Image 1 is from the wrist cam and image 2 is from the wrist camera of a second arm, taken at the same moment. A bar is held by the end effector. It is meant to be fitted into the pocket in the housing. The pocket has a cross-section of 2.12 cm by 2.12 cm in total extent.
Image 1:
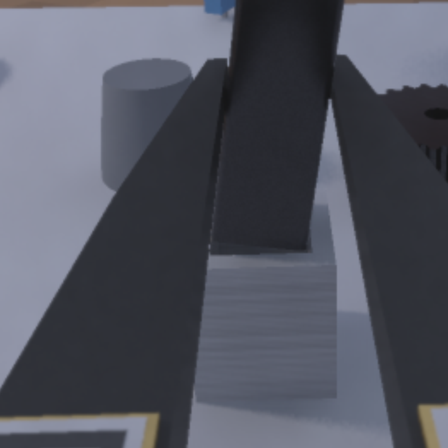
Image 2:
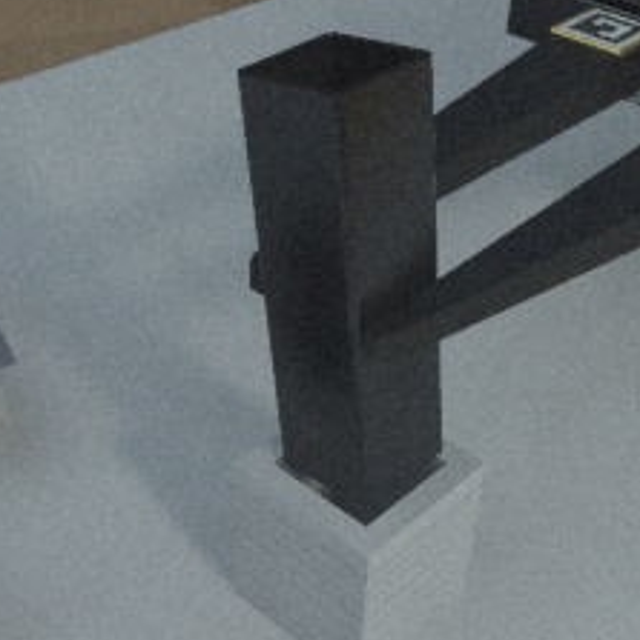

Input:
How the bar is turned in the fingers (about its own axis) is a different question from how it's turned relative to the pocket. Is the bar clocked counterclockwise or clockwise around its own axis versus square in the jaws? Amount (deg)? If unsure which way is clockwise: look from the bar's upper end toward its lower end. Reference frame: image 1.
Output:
clockwise, 1°

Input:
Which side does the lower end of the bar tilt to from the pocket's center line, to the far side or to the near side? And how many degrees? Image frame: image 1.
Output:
0°

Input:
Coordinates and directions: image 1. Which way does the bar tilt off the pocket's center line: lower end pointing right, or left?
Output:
left

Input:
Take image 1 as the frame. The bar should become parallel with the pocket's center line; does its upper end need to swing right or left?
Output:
left

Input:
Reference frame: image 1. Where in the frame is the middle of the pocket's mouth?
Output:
[260, 226]

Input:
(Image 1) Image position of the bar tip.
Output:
[259, 221]

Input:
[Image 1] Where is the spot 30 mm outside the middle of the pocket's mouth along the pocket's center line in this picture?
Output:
[255, 100]

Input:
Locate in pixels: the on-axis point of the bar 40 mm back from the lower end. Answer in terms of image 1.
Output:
[281, 47]

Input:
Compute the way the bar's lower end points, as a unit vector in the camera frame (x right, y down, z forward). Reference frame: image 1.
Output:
[-0.11, 0.93, 0.36]

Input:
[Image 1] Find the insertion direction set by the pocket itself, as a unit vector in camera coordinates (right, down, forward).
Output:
[0.03, 0.93, 0.36]

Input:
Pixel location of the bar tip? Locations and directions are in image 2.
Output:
[363, 455]

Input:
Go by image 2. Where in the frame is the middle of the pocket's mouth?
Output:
[359, 462]

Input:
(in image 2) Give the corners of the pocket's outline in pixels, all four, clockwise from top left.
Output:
[271, 462], [354, 405], [447, 463], [366, 527]

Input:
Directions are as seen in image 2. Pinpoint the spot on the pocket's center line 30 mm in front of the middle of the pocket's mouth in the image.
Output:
[370, 322]

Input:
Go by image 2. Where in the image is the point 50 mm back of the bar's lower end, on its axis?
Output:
[343, 185]

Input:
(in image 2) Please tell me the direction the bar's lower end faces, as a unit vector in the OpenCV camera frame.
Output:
[0.10, 0.83, 0.54]

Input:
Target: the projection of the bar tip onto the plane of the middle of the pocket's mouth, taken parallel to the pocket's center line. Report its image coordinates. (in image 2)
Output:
[362, 462]

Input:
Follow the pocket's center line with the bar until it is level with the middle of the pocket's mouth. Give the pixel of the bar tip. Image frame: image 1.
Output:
[260, 227]
